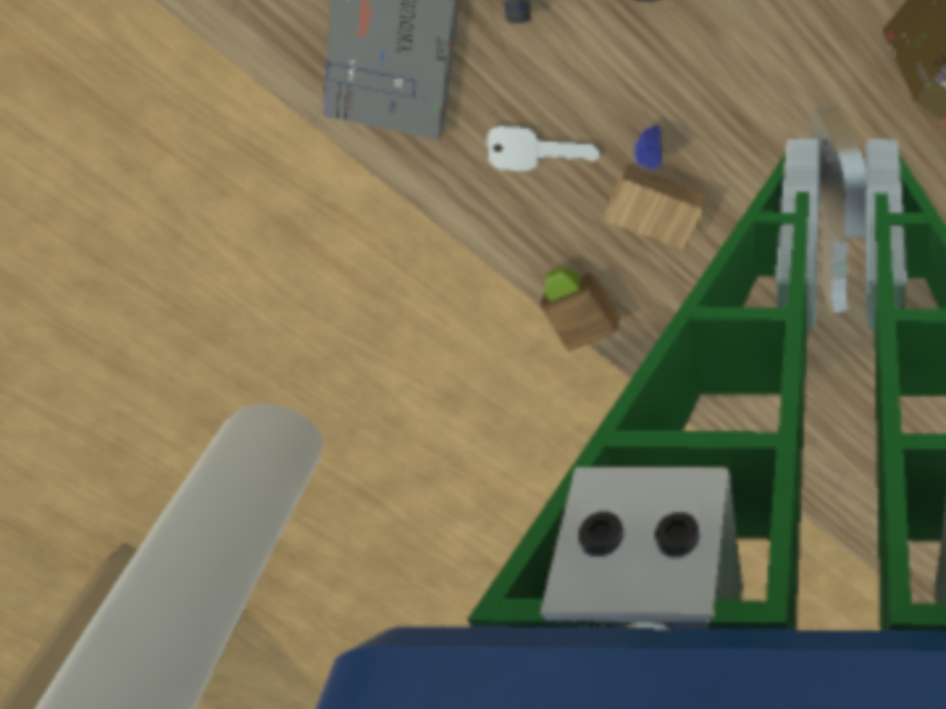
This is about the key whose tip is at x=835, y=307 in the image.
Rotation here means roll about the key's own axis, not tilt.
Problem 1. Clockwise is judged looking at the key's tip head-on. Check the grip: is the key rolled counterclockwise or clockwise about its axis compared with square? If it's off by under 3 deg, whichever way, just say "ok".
clockwise

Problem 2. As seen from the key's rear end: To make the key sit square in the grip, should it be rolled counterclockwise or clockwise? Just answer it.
clockwise
